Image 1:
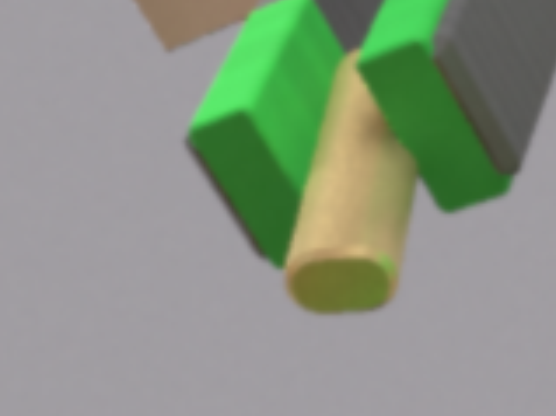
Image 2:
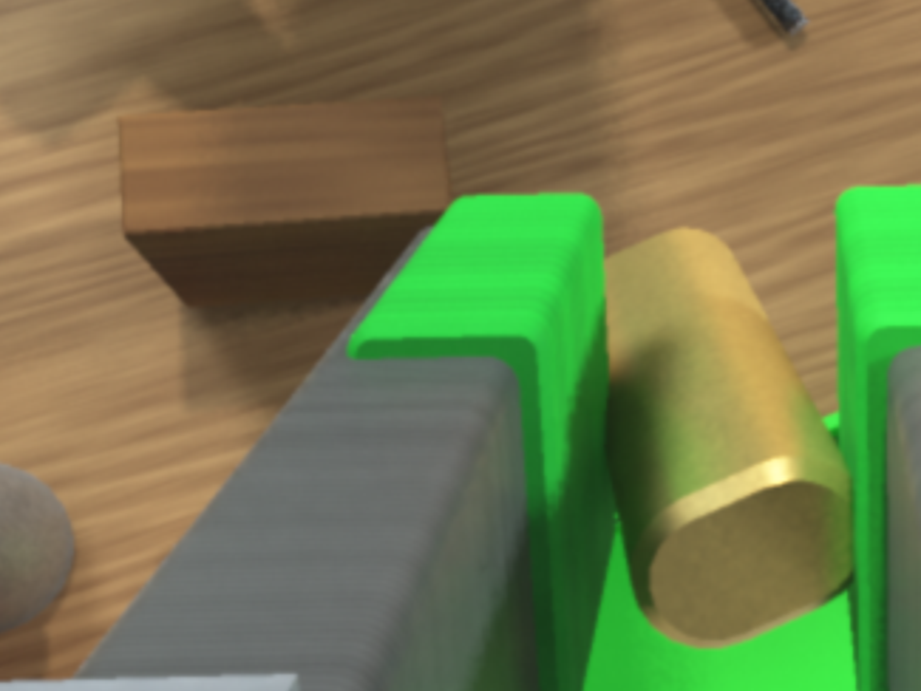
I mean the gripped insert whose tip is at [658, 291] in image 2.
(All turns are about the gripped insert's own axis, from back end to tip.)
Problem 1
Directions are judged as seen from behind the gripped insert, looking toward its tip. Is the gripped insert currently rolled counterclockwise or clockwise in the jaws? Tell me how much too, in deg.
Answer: Counterclockwise, 20.7°
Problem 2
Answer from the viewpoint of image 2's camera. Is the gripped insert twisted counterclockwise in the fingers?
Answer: Yes
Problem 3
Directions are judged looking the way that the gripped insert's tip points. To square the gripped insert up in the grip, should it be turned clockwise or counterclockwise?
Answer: Clockwise
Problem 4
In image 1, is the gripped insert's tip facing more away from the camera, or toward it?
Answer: Toward
